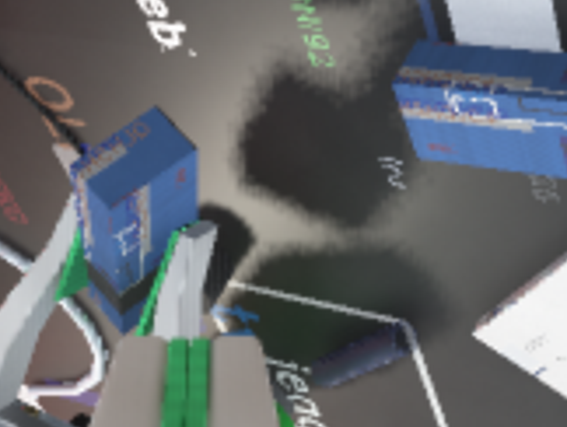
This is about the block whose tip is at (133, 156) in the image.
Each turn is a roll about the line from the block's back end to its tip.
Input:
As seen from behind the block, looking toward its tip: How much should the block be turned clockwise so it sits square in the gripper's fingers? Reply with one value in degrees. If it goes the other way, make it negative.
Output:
22
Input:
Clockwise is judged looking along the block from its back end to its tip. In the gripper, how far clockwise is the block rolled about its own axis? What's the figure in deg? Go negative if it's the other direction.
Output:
-22
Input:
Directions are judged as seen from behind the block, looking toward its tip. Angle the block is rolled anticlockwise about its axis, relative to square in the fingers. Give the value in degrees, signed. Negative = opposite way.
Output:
22
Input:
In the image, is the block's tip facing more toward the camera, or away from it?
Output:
Toward
